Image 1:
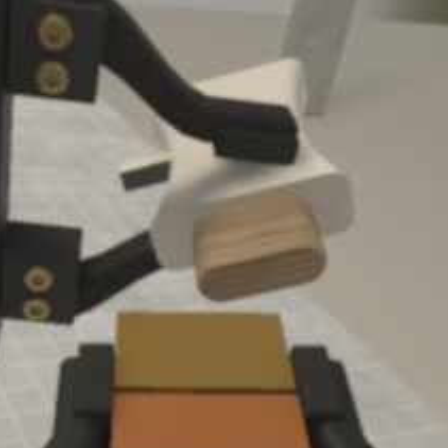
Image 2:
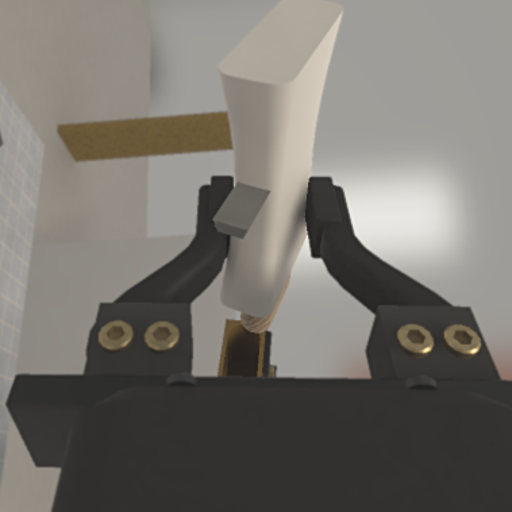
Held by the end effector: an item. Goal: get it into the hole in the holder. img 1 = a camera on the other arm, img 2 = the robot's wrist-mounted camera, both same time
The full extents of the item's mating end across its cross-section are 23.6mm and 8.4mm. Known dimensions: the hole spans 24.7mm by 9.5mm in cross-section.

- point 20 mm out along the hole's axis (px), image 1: (190, 275)
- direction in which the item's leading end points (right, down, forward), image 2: [0.00, 0.78, 0.63]
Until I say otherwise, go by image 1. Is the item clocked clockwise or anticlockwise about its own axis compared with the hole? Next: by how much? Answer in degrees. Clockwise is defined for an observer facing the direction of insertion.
clockwise, 16.1 degrees
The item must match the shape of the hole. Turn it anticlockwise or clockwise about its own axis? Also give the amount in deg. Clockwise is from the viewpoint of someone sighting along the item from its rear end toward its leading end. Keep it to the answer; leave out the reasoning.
anticlockwise, 16.1 degrees
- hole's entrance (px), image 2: (241, 361)
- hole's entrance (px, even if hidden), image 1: (196, 340)
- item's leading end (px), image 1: (261, 275)
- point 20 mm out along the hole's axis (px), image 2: (243, 315)
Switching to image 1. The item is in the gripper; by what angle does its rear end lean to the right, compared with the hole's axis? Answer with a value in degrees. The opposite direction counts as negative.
0.0
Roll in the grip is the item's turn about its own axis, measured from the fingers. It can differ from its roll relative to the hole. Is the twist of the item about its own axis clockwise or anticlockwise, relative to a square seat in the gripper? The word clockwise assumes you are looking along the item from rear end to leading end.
clockwise
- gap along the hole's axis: 12.1 mm
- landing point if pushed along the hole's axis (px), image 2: (263, 327)
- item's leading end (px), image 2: (265, 301)
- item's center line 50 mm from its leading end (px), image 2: (277, 155)
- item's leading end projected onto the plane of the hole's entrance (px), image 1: (269, 315)
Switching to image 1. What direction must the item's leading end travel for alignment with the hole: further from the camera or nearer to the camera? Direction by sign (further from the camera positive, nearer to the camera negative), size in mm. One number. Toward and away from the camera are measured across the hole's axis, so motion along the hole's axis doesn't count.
+3.0
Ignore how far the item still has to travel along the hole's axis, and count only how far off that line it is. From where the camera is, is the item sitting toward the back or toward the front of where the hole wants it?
front
